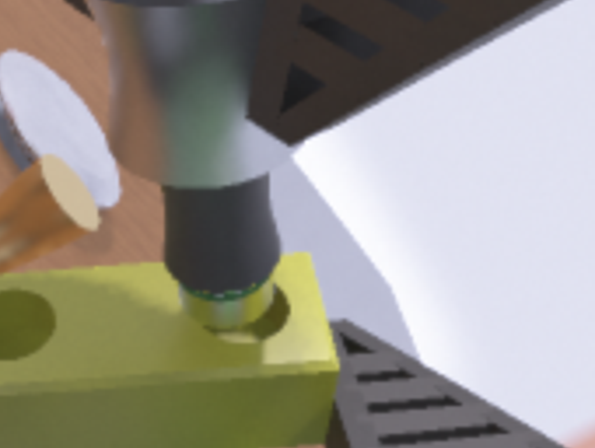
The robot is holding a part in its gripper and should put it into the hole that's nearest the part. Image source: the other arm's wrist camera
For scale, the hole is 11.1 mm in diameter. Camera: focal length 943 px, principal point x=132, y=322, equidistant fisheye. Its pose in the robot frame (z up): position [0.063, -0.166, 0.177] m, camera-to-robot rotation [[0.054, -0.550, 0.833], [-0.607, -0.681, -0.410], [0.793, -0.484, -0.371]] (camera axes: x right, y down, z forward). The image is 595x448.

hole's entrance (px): x=243, y=306
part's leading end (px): x=226, y=294
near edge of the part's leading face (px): x=224, y=328
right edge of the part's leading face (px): x=271, y=294
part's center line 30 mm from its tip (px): x=201, y=68
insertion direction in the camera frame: [0.04, 0.66, 0.75]
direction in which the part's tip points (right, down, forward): [0.14, 0.67, 0.73]
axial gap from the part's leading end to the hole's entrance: 3 mm
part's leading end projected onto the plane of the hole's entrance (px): x=226, y=314
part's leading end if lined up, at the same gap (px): x=244, y=287
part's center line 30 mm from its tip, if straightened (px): x=235, y=72
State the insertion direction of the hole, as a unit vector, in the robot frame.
[0.27, -0.78, -0.56]
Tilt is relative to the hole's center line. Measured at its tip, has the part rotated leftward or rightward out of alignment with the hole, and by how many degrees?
Rightward, 6°
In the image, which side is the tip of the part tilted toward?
Right
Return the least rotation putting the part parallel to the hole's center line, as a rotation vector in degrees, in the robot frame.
[6, 0, 2]
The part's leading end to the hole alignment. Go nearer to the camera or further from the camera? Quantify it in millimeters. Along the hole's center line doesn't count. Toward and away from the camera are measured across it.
further, 1 mm
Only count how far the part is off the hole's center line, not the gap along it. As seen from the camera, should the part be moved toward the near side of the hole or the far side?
far
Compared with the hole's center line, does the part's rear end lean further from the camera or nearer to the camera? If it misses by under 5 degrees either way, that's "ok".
ok
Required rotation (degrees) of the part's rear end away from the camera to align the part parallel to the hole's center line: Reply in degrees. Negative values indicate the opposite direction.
-1
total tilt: 6 degrees
